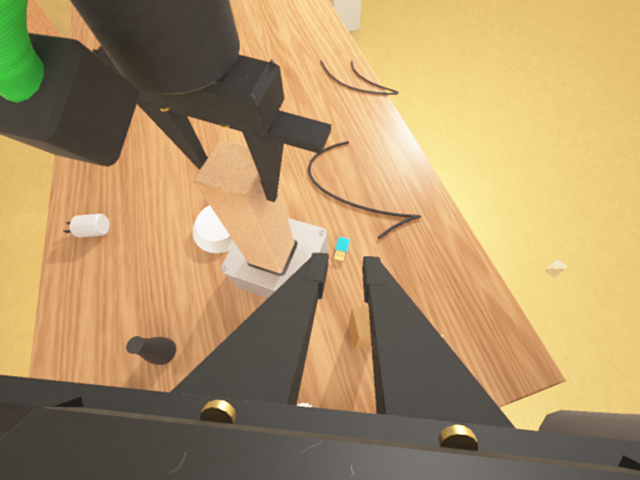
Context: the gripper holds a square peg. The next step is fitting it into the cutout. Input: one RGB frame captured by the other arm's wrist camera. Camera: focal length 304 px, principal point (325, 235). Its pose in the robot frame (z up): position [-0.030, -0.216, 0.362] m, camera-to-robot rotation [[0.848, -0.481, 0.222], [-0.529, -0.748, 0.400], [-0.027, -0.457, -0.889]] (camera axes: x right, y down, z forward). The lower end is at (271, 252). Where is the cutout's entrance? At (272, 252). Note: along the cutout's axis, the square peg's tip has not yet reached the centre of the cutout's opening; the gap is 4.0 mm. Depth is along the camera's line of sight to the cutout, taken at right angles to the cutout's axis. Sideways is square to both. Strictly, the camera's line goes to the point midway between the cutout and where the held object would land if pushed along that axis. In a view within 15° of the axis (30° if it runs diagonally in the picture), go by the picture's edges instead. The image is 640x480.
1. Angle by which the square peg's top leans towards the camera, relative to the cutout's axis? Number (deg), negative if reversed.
0
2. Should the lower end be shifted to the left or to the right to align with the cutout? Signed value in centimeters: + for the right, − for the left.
0.10
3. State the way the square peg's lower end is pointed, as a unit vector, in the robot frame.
[0.00, 0.00, -1.00]
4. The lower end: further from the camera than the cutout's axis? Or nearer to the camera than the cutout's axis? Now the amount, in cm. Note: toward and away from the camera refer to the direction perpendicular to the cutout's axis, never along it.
Nearer, 0.05 cm
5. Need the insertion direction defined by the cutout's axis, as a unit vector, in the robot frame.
[0.00, 0.00, -1.00]
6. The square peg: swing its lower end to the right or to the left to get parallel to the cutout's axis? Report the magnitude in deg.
0°
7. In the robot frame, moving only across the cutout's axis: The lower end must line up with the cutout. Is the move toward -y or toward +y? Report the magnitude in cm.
+y, 0.04 cm
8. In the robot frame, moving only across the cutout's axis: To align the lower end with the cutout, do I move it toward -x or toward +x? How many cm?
+x, 0.10 cm
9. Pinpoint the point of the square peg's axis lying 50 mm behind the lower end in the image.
(261, 230)
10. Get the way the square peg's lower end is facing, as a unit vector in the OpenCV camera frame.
[0.03, 0.45, 0.89]
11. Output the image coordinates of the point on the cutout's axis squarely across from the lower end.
(272, 251)
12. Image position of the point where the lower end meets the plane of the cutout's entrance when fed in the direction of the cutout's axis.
(272, 253)
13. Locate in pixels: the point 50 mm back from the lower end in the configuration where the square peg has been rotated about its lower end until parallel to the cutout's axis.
(261, 230)
